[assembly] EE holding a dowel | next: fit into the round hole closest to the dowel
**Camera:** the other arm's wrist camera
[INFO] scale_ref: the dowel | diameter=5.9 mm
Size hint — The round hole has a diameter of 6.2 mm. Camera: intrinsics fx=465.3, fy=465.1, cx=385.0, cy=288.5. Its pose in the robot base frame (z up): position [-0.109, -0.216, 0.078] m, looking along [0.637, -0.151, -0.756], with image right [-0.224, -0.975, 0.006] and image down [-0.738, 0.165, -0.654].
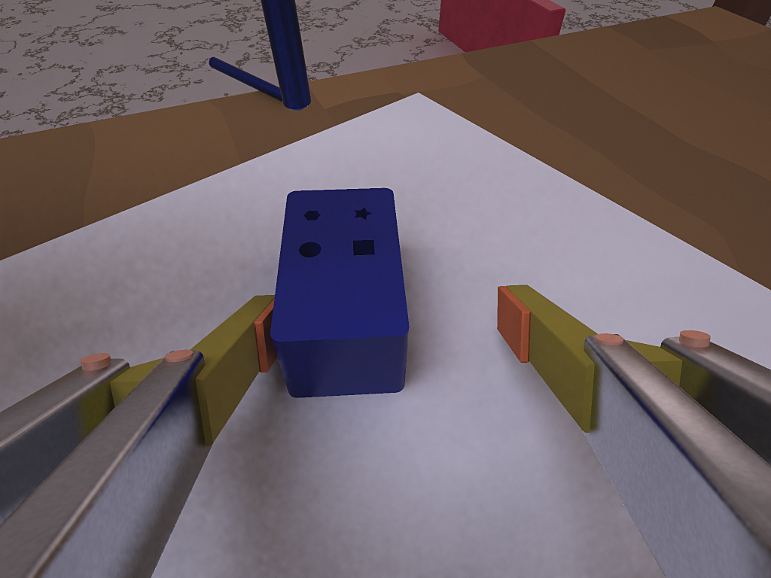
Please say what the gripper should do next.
Tilt the dowel's top 2 deg to the right and 4 deg away from the viewer, pivoting on its bottom. Shift the dowel 2.3 mm to the left. Then slide it straight in.
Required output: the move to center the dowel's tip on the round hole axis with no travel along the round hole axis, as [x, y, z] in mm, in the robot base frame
[0.3, 2.3, 0.0]
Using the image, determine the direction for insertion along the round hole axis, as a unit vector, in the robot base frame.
[0.00, 0.00, -1.00]
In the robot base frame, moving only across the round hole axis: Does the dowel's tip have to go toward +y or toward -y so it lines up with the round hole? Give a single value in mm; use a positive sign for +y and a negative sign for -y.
2.3
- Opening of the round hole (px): (310, 249)
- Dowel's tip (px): (297, 104)
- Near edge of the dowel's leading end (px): (298, 110)
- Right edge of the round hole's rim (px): (321, 248)
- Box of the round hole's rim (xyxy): [298, 241, 321, 257]
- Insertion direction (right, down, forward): [-0.01, 0.65, 0.76]
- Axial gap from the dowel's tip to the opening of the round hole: 42.0 mm
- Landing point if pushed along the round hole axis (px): (318, 248)
